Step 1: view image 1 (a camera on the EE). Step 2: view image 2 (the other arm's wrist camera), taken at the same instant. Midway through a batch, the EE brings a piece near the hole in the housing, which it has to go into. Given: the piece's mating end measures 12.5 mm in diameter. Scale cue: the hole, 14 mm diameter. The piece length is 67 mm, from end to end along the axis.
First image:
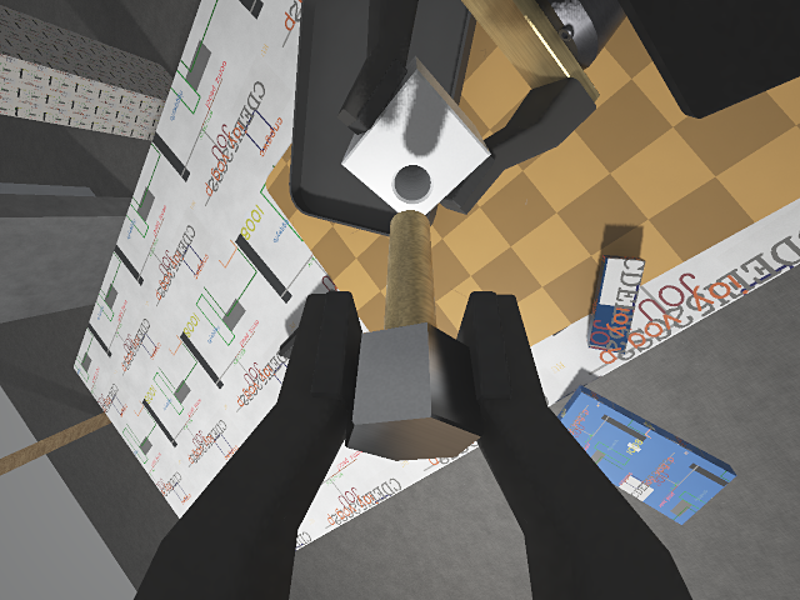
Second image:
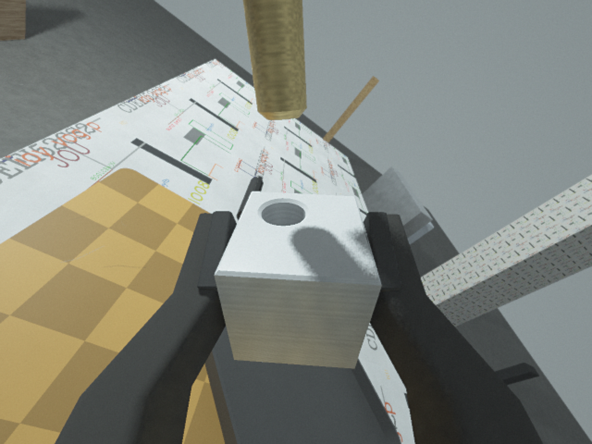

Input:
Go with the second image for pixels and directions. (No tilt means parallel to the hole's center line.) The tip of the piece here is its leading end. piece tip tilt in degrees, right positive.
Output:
5
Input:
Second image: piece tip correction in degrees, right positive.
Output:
-5
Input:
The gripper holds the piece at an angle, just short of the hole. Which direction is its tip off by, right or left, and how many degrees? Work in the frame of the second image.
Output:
Right, 5 degrees
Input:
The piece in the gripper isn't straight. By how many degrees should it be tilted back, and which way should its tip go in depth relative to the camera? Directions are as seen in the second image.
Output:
6°, tip away from the camera
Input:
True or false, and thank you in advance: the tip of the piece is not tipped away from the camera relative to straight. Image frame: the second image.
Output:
True
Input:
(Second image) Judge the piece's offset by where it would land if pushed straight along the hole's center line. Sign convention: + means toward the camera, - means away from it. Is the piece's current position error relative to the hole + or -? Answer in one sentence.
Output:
The error is -.
